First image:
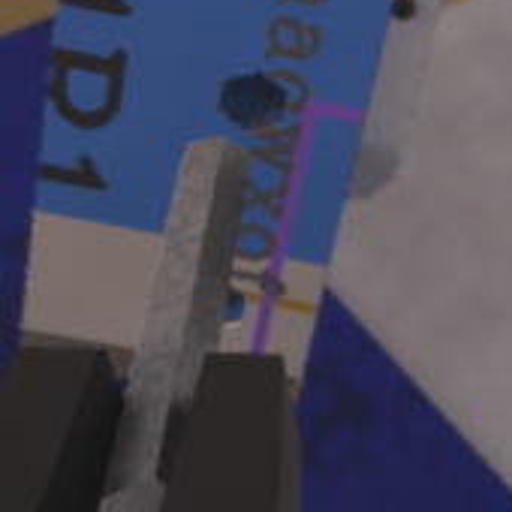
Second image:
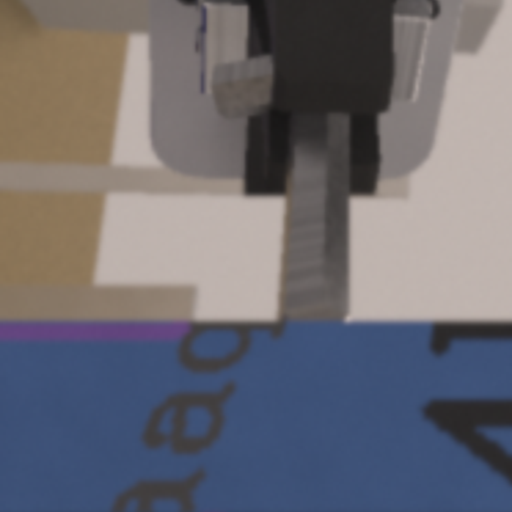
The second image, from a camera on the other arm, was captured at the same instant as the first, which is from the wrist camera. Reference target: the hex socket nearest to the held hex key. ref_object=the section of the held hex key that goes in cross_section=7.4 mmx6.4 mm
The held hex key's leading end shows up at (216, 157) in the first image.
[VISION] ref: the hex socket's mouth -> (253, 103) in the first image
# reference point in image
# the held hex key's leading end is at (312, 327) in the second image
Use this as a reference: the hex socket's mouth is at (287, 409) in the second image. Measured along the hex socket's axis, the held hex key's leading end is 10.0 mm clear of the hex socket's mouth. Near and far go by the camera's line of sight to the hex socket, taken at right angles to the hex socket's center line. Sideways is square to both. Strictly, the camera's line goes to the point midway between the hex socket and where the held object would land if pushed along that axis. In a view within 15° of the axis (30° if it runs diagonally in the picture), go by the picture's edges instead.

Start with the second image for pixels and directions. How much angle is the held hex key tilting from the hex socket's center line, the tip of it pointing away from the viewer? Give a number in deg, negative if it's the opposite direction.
3
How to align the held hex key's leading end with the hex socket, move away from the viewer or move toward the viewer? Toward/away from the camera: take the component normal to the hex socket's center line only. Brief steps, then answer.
The second image: tip at (312, 327), hex socket at (287, 409)
The first image: tip at (216, 157), hex socket at (253, 103)
Let g be the gap along the axis, d the offset away from the second image's camera, and s the offset to the right in the second image
s ≈ 0.2 mm
In the second image it looks 7.7 mm out along the axis: 0.85 g - 0.53 d = 7.7
In the first image it looks -1.5 mm across the axis (right is positive): -0.89 d - 0.46 s = -1.5
Solving: g = 10.0 mm, d = 1.6 mm
Final answer: toward
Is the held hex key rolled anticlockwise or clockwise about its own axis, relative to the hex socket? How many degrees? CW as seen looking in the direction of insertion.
clockwise, 6°
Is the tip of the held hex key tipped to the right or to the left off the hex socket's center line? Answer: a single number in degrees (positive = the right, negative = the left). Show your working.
Tip at (312, 327)
20 mm back along its center line: (318, 175)
If it were straight, that would be at (352, 186)
The difference has a component of 35.5 px to the left
At about 8.75 px/mm, that's 35.5 / 8.75 = 4.1 mm
Its tail end leans asin(4.1 / 20) = 12° that way, so its tip points to the right
Final answer: 12
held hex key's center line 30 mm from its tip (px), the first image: (155, 453)
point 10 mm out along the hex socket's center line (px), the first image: (232, 158)
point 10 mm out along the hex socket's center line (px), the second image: (313, 317)
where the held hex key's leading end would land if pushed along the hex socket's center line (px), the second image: (287, 419)
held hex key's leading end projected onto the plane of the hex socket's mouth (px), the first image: (239, 102)
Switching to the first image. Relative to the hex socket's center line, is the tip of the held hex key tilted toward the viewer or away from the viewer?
toward
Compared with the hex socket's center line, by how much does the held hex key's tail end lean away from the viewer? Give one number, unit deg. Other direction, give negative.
9
